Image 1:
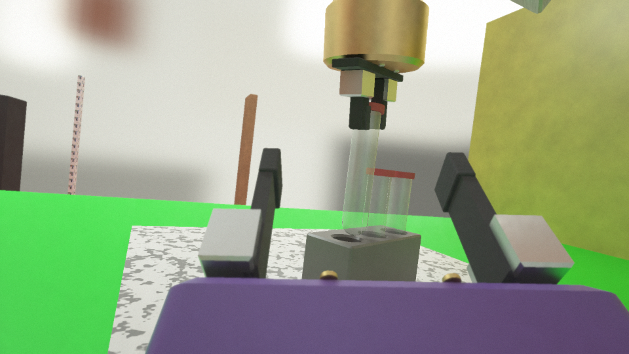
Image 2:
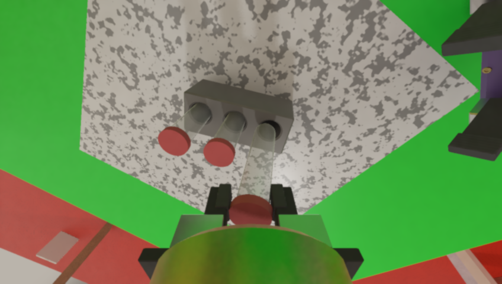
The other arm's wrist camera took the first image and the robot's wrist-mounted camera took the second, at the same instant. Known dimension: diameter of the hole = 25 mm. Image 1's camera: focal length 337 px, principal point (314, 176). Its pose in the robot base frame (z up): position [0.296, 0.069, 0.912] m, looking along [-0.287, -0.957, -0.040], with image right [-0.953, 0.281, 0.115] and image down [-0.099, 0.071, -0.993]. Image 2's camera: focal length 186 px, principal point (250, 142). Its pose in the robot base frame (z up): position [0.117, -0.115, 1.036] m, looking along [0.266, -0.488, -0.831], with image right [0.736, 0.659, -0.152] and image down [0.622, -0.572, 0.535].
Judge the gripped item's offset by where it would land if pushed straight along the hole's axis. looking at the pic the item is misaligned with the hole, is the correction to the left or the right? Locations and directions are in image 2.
to the right
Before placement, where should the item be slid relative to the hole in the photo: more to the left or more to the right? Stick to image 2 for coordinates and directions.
It should be slid more to the right.
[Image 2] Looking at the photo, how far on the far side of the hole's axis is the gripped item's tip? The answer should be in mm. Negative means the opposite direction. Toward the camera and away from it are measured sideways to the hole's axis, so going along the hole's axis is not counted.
-3.2
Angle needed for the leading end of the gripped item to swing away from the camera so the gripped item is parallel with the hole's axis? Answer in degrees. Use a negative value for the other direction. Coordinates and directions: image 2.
0
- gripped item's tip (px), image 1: (353, 235)
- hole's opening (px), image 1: (347, 237)
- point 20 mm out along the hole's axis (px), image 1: (349, 215)
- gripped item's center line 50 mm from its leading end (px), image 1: (360, 177)
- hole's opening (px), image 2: (269, 130)
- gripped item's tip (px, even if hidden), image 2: (265, 129)
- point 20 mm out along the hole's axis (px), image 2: (268, 140)
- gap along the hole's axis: 2.8 mm
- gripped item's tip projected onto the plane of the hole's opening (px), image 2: (266, 127)
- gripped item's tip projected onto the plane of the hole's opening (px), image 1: (352, 238)
